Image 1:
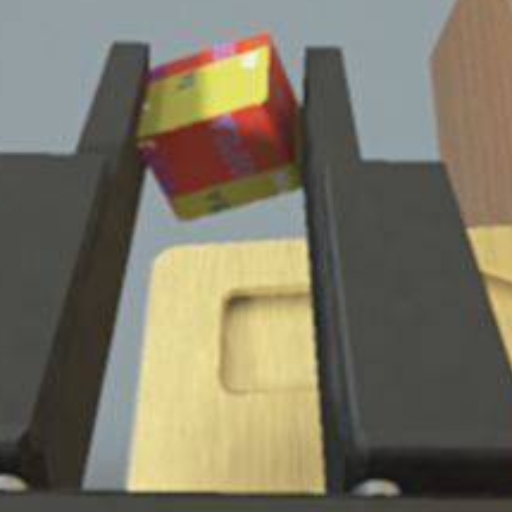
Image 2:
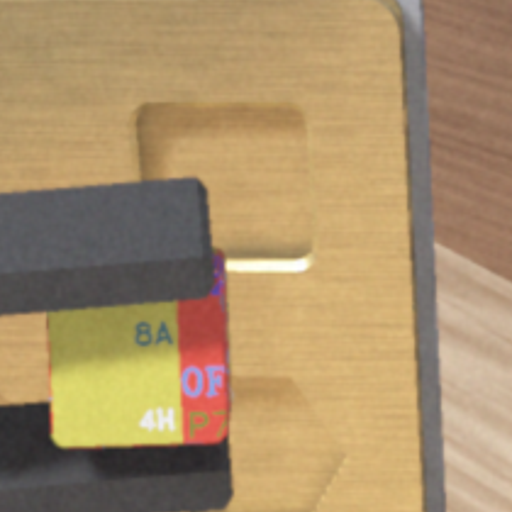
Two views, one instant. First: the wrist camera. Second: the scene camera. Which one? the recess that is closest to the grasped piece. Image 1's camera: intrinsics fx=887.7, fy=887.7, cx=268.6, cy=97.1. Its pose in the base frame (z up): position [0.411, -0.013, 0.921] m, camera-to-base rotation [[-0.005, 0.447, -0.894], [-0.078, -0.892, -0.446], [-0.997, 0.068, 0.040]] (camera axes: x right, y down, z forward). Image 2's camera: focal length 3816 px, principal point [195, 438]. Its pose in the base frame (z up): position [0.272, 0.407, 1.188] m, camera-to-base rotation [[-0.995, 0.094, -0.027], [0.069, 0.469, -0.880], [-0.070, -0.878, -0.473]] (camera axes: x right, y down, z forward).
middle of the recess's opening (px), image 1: [282, 335]
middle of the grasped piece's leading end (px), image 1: [243, 165]
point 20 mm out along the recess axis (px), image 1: [276, 281]
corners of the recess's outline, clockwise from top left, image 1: [225, 291], [336, 284], [345, 383], [222, 390]
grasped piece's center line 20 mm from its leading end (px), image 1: [203, 82]
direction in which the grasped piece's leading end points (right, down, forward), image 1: [0.35, 0.80, 0.49]
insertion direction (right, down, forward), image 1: [0.08, 0.77, 0.64]
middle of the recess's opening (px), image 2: [224, 186]
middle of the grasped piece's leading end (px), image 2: [144, 333]
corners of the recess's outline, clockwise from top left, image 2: [133, 108], [304, 107], [314, 264], [146, 263]
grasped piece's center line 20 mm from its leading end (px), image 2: [136, 359]
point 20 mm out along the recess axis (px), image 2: [204, 240]
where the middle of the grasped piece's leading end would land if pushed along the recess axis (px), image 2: [206, 167]
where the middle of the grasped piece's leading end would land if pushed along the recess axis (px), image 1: [267, 345]
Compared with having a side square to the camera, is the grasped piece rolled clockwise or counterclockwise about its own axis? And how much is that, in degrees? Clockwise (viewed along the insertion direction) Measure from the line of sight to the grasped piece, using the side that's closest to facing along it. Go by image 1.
clockwise, 17°
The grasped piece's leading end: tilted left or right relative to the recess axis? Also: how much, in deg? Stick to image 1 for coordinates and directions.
right, 15°
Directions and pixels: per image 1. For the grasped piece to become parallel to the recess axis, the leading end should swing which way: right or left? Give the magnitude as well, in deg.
left, 15°
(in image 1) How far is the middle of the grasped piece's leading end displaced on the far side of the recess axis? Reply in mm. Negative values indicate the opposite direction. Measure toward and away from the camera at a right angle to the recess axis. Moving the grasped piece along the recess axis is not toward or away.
-2.4
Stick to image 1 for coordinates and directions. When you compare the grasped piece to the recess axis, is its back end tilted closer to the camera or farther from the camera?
farther
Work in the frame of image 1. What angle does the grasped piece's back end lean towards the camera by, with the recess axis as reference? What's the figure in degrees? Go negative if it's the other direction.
-9
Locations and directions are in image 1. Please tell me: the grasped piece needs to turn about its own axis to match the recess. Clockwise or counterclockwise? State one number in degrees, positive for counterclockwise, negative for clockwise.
0
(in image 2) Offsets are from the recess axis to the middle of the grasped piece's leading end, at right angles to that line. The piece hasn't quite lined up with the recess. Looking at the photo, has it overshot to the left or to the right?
It has overshot to the left.
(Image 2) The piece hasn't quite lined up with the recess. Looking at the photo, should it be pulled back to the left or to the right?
It should be pulled back to the right.
